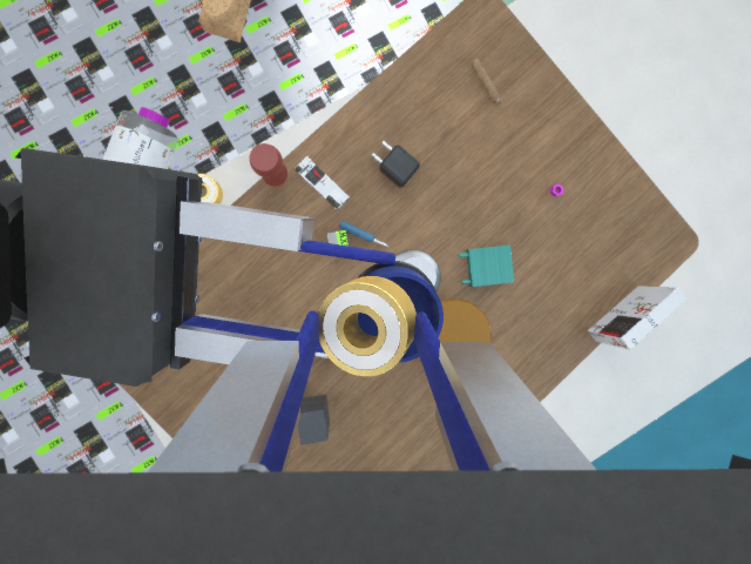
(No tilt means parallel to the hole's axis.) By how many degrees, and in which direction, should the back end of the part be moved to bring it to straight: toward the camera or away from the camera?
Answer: 6°, away from the camera
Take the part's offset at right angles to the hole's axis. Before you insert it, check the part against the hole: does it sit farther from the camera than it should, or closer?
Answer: Closer
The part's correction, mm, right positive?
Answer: 10 mm
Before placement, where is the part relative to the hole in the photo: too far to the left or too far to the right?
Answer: It's too far to the left.
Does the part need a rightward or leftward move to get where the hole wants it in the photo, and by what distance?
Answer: Rightward, 10 mm
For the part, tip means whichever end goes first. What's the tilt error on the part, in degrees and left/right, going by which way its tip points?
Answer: 19° right
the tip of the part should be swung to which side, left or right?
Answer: left
